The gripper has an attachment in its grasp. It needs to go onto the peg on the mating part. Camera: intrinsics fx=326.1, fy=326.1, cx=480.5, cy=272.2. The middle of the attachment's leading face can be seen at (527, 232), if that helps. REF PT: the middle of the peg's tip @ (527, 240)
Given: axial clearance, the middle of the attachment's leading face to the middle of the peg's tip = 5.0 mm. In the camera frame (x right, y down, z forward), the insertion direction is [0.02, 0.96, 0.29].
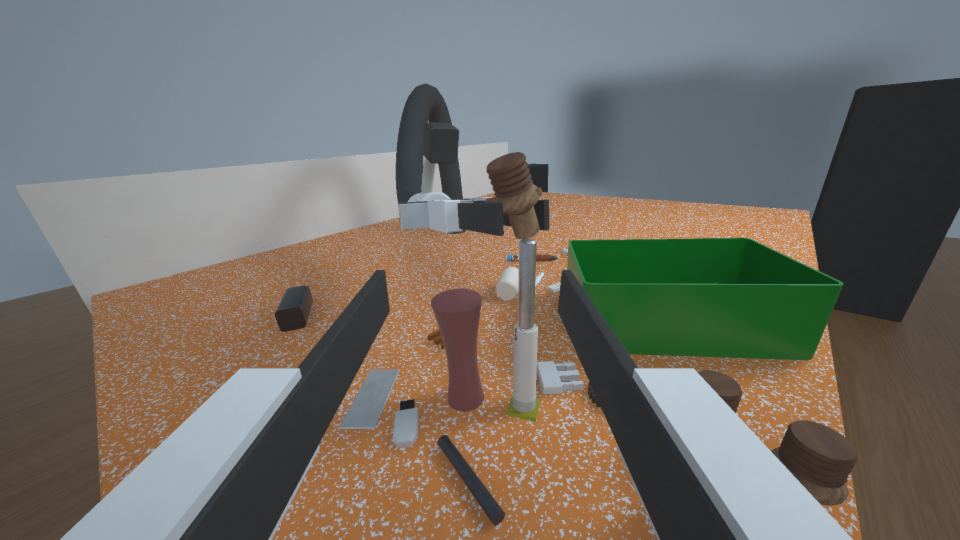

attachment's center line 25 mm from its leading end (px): (517, 201)
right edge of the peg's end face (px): (534, 240)
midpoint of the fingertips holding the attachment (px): (524, 217)
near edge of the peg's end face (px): (527, 241)
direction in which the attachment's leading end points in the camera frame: [0.34, 0.76, 0.55]
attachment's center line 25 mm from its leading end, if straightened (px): (528, 196)
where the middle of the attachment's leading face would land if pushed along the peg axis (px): (527, 239)
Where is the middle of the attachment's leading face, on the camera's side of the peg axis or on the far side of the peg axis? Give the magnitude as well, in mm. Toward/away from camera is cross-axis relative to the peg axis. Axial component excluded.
Hard to tell from this view: probably between 3 mm to the camera's side and 13 mm to the far side. A closer look or another angle would help.
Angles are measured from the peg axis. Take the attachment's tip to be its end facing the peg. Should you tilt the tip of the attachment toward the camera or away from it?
toward
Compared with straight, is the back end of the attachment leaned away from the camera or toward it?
Toward the camera
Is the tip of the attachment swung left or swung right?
It's swung right.
